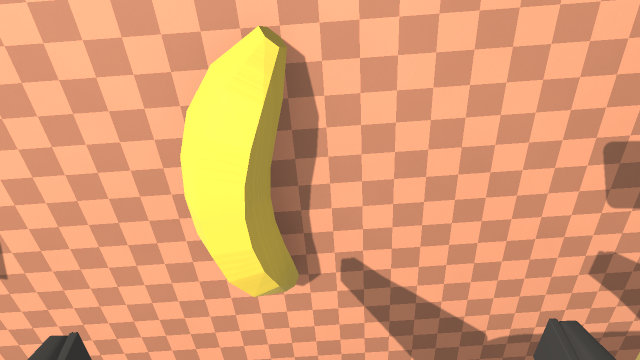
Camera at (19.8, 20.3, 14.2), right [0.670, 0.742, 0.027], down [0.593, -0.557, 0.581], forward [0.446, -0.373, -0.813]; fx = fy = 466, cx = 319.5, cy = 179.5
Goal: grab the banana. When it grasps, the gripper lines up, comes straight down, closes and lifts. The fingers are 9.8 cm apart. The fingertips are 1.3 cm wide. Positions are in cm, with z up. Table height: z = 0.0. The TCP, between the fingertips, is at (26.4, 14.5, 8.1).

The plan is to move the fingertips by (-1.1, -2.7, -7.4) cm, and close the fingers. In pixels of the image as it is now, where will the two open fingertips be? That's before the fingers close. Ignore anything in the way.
(96, 185) and (372, 179)

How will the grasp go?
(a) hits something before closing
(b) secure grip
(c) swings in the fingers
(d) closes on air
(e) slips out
b

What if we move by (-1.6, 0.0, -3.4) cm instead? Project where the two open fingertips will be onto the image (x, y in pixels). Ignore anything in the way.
(81, 207) and (457, 198)

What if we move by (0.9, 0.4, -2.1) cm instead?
(159, 287) and (538, 276)

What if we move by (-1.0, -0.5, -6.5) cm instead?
(127, 168) and (429, 161)

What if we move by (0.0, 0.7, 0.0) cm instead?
(107, 335) and (570, 322)
